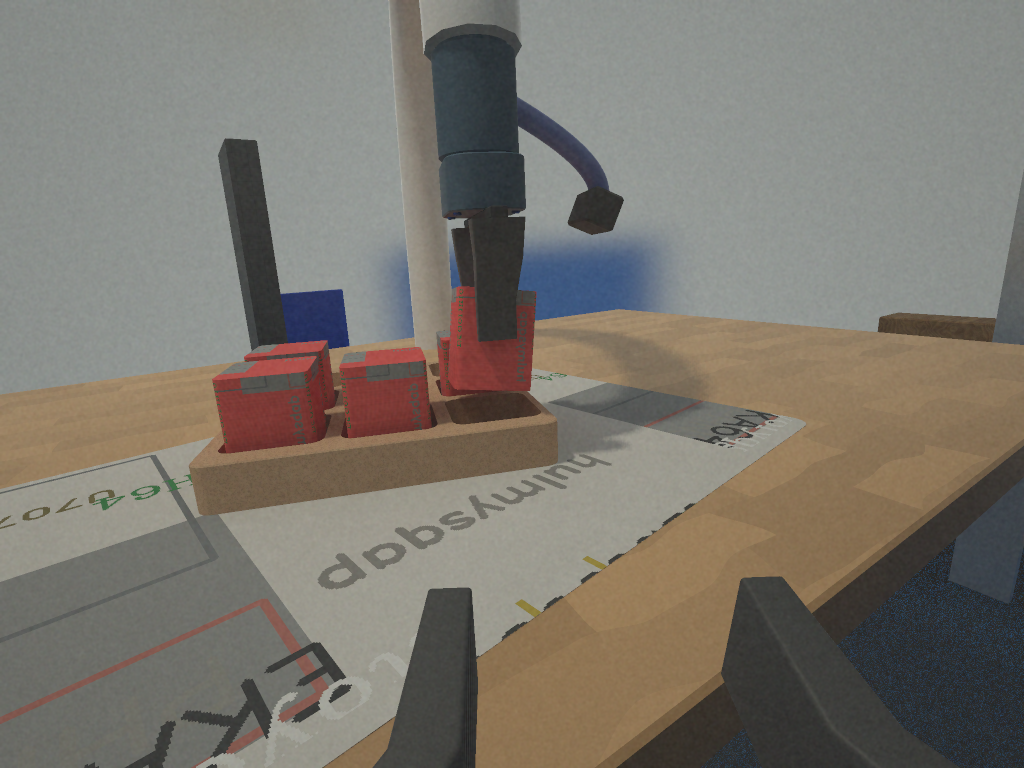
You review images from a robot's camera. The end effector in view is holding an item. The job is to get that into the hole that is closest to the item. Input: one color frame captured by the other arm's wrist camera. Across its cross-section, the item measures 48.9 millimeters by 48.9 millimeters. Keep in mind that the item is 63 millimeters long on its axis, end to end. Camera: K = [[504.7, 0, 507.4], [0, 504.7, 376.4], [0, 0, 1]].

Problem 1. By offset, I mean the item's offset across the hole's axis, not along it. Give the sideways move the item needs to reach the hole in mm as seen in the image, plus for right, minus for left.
+1.4 mm
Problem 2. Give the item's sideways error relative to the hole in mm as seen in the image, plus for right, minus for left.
-1.4 mm
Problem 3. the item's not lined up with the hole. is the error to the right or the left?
to the left
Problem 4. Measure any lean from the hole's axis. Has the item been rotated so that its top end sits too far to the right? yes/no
yes
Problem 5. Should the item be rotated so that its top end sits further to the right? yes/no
no
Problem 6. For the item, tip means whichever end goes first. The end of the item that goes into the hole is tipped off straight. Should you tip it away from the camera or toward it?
away
